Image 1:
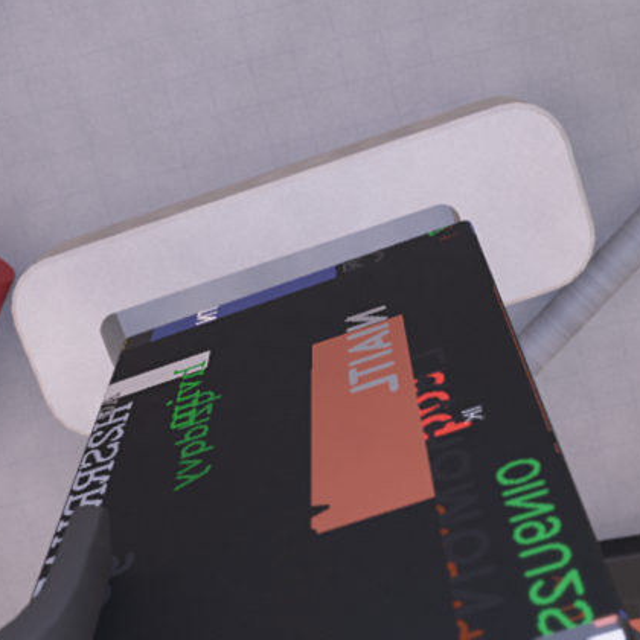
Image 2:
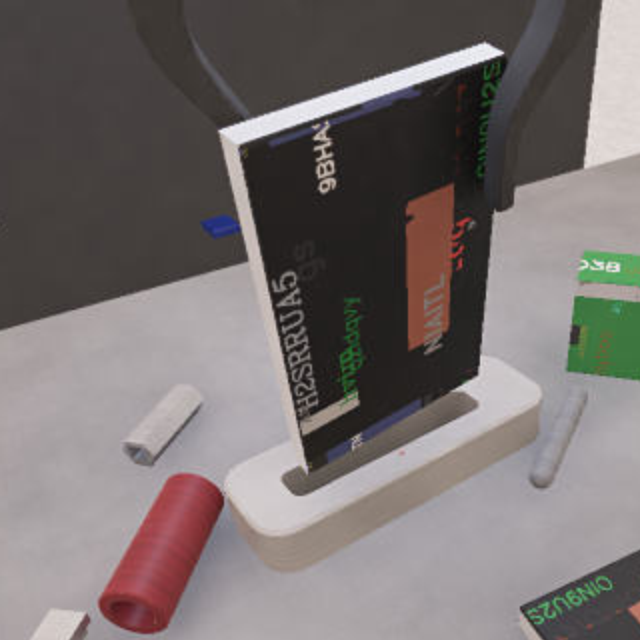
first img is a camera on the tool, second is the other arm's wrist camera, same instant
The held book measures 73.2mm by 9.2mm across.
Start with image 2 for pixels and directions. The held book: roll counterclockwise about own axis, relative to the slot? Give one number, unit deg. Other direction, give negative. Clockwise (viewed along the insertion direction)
2.1
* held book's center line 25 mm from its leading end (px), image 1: (299, 359)
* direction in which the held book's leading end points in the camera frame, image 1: [0.00, -0.35, 0.94]
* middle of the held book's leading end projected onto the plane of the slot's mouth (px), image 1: (300, 286)
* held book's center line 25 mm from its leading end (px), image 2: (389, 362)
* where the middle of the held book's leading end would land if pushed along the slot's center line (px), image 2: (394, 435)
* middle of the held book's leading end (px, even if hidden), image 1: (300, 297)
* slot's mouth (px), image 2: (385, 439)
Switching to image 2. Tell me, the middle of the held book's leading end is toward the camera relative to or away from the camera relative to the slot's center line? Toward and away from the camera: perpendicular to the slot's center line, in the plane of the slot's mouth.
away
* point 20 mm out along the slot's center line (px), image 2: (380, 393)
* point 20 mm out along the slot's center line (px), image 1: (281, 318)
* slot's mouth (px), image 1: (284, 291)
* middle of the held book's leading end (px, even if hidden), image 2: (392, 415)
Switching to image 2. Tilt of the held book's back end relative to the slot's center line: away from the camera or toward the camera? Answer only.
toward
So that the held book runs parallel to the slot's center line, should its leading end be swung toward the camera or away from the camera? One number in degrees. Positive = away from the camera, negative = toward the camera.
-10.0
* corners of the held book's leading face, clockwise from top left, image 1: (126, 340), (468, 221), (480, 254), (141, 370)
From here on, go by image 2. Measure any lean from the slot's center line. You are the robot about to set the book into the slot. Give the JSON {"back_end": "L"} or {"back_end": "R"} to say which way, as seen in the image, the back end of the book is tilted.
{"back_end": "R"}
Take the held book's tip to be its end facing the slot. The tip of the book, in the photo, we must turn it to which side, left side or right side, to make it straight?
right
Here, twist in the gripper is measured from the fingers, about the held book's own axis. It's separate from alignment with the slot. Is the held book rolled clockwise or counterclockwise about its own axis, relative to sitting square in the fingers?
counterclockwise
